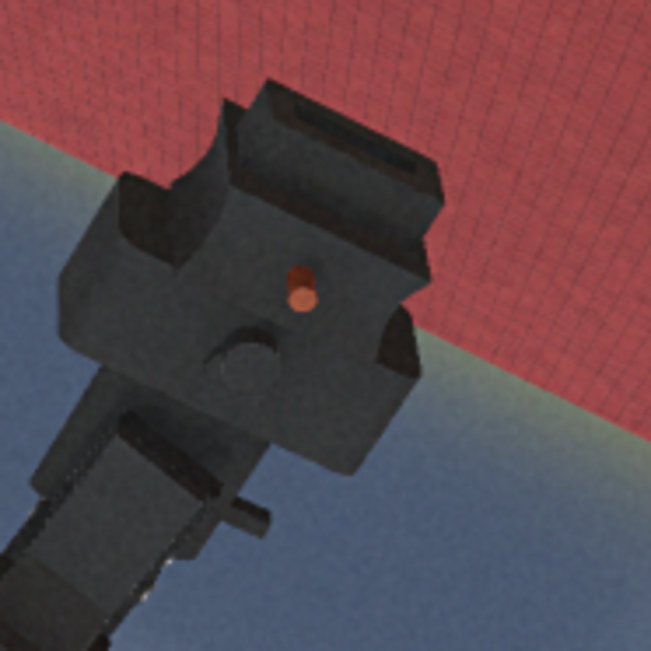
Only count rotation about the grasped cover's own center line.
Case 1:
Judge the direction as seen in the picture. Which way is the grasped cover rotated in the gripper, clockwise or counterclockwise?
Counterclockwise
